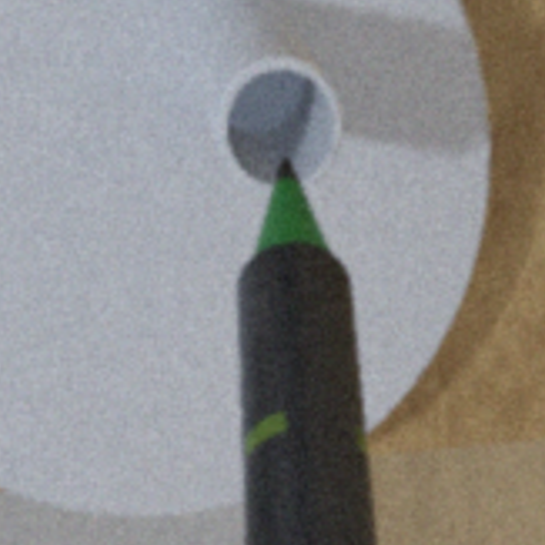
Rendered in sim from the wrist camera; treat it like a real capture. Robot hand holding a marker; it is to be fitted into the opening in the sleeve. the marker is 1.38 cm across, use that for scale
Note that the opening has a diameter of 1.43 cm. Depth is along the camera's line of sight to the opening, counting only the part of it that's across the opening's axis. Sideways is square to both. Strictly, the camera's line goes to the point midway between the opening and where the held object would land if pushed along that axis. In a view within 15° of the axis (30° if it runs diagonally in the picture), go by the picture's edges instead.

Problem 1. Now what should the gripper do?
Swing the marker's back end 14° right and 11° toward the camera, pivoting on its leading end. Shift the marker 1 mm right and 1 mm toward the camera. Then guide it straight in.
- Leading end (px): (286,162)
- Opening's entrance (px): (280,129)
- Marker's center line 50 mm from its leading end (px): (305,459)
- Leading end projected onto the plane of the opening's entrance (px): (275,140)
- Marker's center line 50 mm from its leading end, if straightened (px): (375,346)
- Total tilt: 18°
